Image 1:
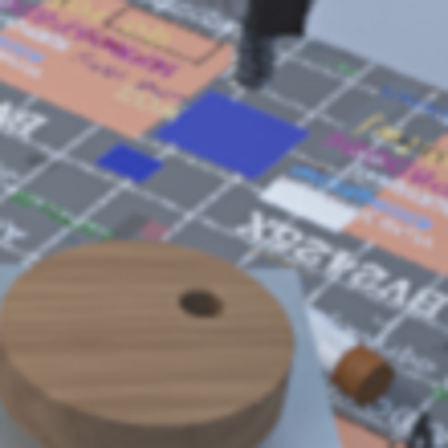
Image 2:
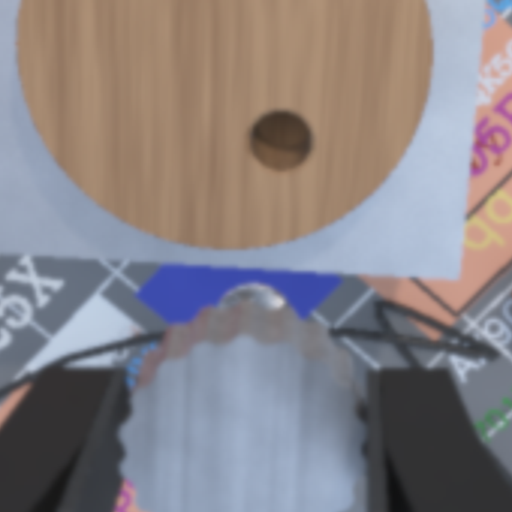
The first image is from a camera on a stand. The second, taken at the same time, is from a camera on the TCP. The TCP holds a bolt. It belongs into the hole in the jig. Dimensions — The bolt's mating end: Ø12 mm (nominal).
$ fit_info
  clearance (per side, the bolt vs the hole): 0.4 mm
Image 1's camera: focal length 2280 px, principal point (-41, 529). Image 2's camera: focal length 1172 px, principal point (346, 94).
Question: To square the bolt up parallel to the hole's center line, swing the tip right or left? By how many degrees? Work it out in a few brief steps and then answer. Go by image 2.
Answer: Tip at (253, 320)
30 mm back along its center line: (245, 430)
If it were straight, that would be at (235, 434)
The difference has a component of 9.9 px right
At about 8.44 px/mm, that's 9.9 / 8.44 = 1.2 mm
Its tail end leans asin(1.2 / 30) = 2° that way, so its tip points left
=> Right, 2 degrees
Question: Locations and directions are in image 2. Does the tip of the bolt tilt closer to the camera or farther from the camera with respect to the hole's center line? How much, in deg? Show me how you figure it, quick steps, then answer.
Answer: Tip at (253, 320)
30 mm back along its center line: (245, 430)
If it were straight, that would be at (235, 434)
The difference has a component of 4.9 px closer to the camera
At about 7.48 px/mm, that's 4.9 / 7.48 = 0.7 mm
Its tail end leans asin(0.7 / 30) = 1° that way, so its tip points farther from the camera
=> Farther, 1 degree
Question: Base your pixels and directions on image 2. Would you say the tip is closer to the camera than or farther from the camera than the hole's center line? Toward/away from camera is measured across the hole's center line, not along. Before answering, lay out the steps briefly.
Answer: Image 2: tip at (253, 320), hole at (280, 142)
Image 1: tip at (250, 80), hole at (202, 302)
Let g be the gap along the axis, d the offset away from image 2's camera, and s the offset to the right in image 2
s ≈ 0.5 mm
In image 2 it looks 25.7 mm out along the axis: 0.31 g + 0.95 d = 25.7
In image 1 it looks 58.4 mm out along the axis: 0.8 g + 0.06 d + 0.6 s = 58.4
Solving: g = 72.4 mm, d = 3.4 mm
=> Farther
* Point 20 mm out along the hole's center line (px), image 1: (211, 244)
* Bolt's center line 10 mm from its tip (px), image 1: (254, 46)
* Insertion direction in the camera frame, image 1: [-0.05, 0.73, 0.68]
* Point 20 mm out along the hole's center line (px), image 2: (275, 175)
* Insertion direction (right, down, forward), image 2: [0.00, -0.26, 0.96]
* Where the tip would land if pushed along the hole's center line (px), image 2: (280, 160)
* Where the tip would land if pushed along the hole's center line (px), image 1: (215, 302)
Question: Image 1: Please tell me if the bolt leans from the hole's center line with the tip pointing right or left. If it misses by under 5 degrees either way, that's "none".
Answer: none
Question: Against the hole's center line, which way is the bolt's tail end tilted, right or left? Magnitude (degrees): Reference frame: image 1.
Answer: Left, 1 degree
